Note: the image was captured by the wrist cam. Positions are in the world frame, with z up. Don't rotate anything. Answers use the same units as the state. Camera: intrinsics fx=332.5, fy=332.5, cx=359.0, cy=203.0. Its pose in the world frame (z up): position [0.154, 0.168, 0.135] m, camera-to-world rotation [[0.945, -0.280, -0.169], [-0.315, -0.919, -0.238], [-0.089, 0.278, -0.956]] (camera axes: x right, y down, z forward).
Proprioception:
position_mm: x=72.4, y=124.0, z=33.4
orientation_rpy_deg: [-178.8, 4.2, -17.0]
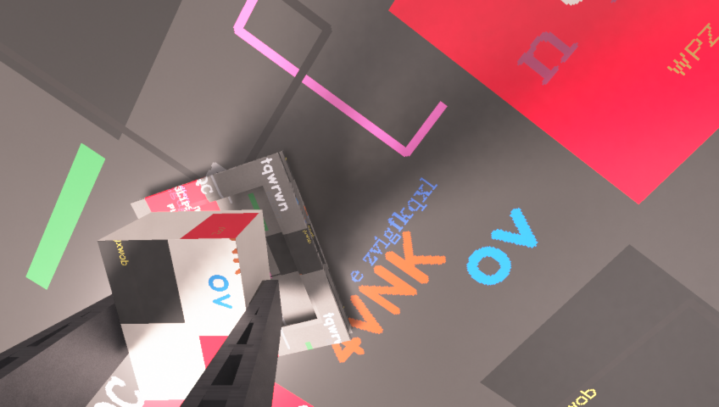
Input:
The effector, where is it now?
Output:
x=72.4, y=124.0, z=33.4
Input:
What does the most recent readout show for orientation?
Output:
[-178.8, 4.2, -17.0]
